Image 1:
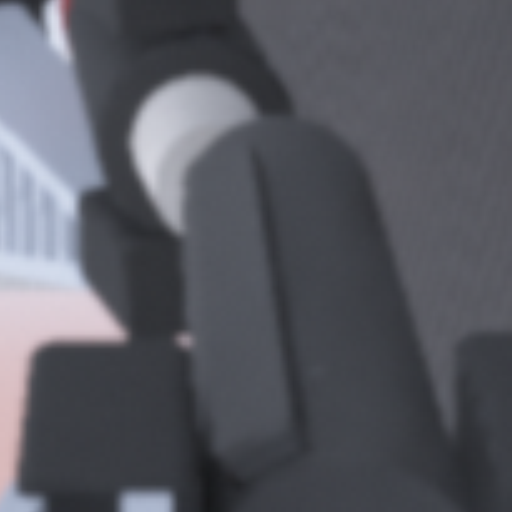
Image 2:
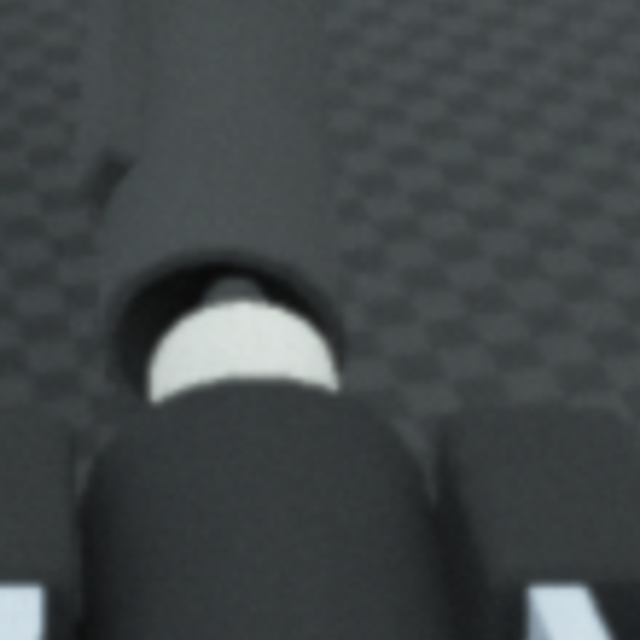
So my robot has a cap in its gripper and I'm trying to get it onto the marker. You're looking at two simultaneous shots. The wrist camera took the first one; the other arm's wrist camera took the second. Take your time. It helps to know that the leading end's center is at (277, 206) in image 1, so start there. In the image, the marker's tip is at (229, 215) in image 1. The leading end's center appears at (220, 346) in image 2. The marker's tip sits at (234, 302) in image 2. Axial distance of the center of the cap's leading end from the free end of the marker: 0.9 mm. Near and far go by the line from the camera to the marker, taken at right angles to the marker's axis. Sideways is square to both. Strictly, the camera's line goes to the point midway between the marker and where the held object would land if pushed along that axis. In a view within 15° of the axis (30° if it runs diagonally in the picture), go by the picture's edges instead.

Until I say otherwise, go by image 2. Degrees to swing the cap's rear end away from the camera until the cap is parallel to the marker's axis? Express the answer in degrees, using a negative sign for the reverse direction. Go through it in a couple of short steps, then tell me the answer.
Leading end at (220, 346)
30 mm back along its center line: (220, 82)
If it were straight, that would be at (202, 116)
The difference has a component of 34.1 px closer to the camera
At about 11.86 px/mm, that's 34.1 / 11.86 = 2.9 mm
Its rear end leans asin(2.9 / 30) = 6° that way, so its leading end points farther from the camera
=> 6
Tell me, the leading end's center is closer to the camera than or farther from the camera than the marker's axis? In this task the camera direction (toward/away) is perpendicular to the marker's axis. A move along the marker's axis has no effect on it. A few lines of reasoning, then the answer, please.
Image 2: leading end at (220, 346), marker at (234, 302)
Image 1: leading end at (277, 206), marker at (229, 215)
Let g be the gap along the axis, d the offset away from image 2's camera, and s the offset to the right in image 2
s ≈ -1.2 mm
In image 2 it looks -2.6 mm out along the axis: 0.55 g - 0.84 d - 0.01 s = -2.6
In image 1 it looks 0.9 mm out along the axis: 0.35 g + 0.41 d + 0.84 s = 0.9
Solving: g = 1.0 mm, d = 3.8 mm
=> Farther
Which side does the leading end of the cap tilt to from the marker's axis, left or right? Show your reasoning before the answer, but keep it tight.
Leading end at (220, 346)
30 mm back along its center line: (220, 82)
If it were straight, that would be at (202, 116)
The difference has a component of 21.2 px right
At about 13.46 px/mm, that's 21.2 / 13.46 = 1.6 mm
Its rear end leans asin(1.6 / 30) = 3° that way, so its leading end points left
=> Left
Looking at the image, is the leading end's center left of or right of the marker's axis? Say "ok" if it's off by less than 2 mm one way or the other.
ok
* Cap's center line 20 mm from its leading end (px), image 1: (296, 310)
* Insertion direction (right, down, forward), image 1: [-0.08, -0.12, 0.99]
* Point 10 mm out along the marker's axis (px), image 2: (227, 218)
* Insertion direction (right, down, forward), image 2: [-0.04, 0.38, -0.92]
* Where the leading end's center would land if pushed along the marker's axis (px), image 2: (220, 355)
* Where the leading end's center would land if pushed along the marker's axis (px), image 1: (276, 202)
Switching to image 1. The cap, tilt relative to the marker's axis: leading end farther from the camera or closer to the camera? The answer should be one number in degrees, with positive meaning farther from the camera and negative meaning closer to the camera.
0
